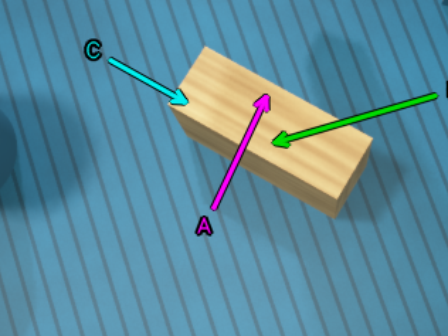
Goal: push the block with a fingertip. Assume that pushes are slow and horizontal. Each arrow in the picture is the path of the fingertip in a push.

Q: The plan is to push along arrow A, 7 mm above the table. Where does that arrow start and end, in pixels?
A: From (213, 208) to (266, 97)

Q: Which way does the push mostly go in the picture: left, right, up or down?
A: up

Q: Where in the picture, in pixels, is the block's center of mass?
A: (273, 137)

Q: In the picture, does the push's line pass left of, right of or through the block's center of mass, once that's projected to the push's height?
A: Left of it

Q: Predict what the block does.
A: It slides, and turns clockwise by about 45° (seen from above).
